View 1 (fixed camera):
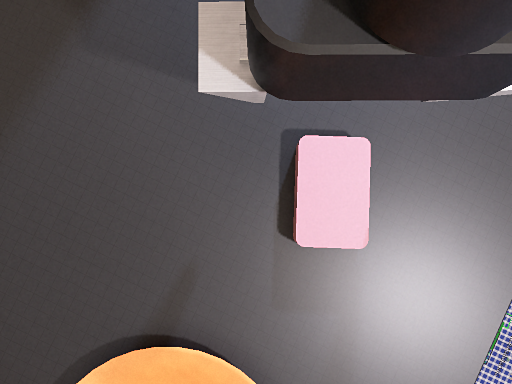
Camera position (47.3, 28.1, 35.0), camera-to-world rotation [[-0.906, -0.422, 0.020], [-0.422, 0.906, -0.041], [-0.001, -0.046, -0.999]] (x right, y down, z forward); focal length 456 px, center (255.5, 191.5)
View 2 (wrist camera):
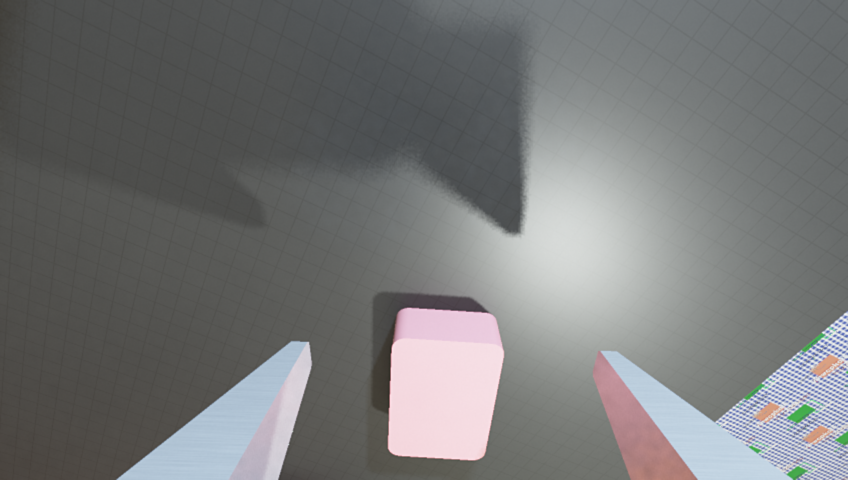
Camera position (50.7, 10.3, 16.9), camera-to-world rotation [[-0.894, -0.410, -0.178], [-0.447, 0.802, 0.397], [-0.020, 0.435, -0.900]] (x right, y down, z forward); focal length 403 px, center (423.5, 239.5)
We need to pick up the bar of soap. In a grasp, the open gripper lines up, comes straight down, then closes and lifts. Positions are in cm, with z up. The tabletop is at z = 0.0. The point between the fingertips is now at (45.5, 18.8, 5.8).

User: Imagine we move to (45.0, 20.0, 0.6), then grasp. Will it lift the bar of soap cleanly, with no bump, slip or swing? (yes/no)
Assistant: no
